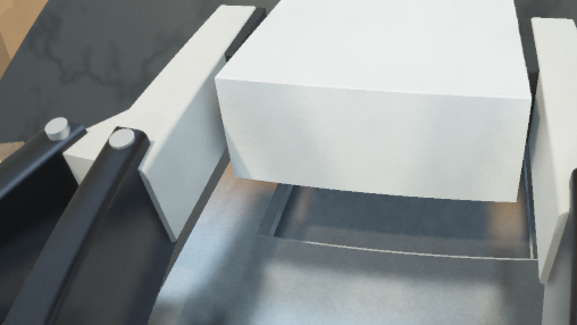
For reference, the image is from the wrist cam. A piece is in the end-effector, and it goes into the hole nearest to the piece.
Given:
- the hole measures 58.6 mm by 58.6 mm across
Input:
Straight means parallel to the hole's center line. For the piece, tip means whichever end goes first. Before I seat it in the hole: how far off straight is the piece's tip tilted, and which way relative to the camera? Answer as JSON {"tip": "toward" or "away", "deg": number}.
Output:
{"tip": "toward", "deg": 3}
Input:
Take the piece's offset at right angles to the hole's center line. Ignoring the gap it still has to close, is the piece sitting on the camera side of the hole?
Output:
No
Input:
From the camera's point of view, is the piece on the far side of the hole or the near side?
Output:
The far side
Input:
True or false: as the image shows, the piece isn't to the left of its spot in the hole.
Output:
False
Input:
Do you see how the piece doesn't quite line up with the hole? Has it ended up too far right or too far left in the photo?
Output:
It's ended up too far left.
